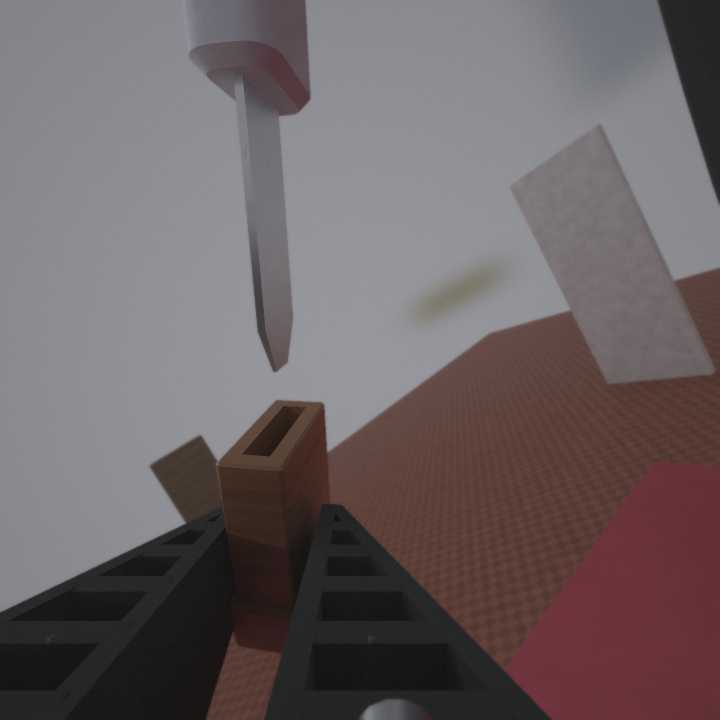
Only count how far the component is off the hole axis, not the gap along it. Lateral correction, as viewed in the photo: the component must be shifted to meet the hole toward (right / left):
Left
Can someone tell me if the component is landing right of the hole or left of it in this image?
It's landing right of it.
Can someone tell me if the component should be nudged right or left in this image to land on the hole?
It should be nudged left.
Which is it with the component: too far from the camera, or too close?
Too far from the camera, 5.6 mm.
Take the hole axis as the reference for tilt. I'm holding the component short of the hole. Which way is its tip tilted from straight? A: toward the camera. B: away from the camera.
A
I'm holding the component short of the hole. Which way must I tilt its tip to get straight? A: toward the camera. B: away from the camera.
B
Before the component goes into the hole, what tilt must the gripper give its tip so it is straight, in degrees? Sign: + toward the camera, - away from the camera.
-3°
